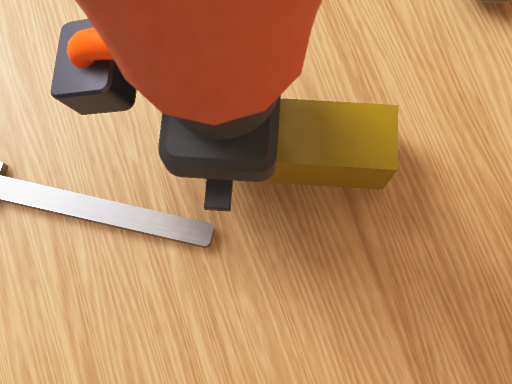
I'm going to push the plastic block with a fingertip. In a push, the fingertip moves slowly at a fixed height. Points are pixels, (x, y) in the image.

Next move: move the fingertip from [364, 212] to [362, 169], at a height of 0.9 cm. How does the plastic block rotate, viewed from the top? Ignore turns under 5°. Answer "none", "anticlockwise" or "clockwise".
anticlockwise
